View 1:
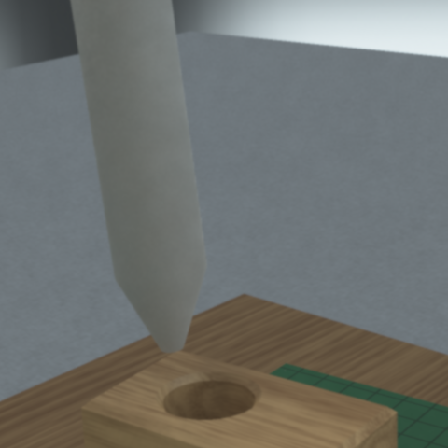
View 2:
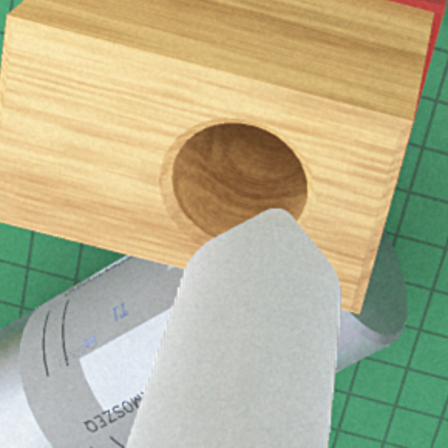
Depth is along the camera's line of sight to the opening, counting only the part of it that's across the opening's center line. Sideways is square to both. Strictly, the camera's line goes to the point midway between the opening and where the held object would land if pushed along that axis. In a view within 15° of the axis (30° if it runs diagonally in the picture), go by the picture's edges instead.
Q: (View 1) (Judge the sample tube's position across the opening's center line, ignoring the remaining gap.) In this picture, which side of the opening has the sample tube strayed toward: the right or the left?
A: It has strayed toward the left.

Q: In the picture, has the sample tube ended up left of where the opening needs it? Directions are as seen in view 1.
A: Yes

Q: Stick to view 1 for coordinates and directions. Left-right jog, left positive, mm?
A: -8.9 mm

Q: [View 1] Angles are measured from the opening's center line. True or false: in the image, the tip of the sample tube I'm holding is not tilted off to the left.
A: True

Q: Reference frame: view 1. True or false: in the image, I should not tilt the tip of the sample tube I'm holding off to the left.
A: False

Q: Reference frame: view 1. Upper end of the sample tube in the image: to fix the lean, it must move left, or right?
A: right

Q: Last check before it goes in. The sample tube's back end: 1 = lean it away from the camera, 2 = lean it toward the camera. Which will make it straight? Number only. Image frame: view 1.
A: 2

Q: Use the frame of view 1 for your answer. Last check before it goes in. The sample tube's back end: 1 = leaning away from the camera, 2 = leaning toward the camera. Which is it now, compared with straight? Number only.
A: 1

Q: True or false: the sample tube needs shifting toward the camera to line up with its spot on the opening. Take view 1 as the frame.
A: True

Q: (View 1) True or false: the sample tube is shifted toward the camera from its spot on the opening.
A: False
